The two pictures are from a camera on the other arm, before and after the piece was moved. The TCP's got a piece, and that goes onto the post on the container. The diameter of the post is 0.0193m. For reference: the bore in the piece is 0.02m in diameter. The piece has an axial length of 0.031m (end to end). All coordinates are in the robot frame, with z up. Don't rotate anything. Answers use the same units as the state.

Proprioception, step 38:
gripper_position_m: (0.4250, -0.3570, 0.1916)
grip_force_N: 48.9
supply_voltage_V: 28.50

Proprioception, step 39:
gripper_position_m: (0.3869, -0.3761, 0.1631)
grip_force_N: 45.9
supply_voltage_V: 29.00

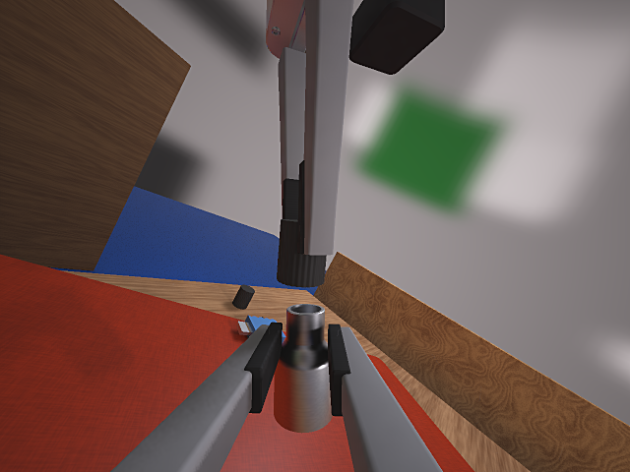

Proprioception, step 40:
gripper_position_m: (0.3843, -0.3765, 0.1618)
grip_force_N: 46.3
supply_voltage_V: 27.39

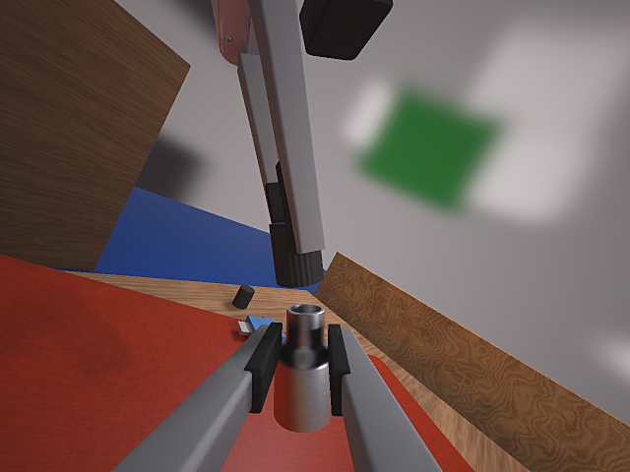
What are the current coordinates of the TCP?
(0.3843, -0.3765, 0.1618)
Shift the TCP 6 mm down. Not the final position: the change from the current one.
(0.0000, 0.0000, -0.0060)
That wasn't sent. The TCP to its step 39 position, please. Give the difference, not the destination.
(0.0026, 0.0004, 0.0013)
